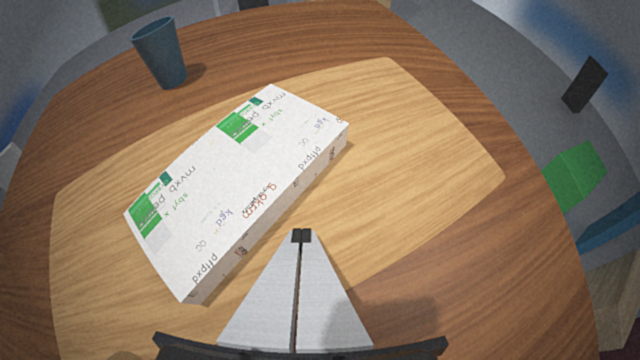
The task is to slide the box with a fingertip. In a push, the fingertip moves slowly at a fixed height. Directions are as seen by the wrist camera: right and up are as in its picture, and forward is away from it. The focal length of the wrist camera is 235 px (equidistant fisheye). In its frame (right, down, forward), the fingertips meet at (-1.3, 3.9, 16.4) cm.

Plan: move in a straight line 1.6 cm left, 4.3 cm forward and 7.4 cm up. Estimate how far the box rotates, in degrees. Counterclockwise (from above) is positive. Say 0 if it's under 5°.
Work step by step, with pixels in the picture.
The push goes from (302, 235) to (288, 141).
In the picture, it goes mostly up.
The center of mass is at (234, 177). Projected to the push's height, it's at (236, 181).
The push's line passes right of the center of mass.
Pushing up, right of the center of mass, turns it counterclockwise.
Answer: 24
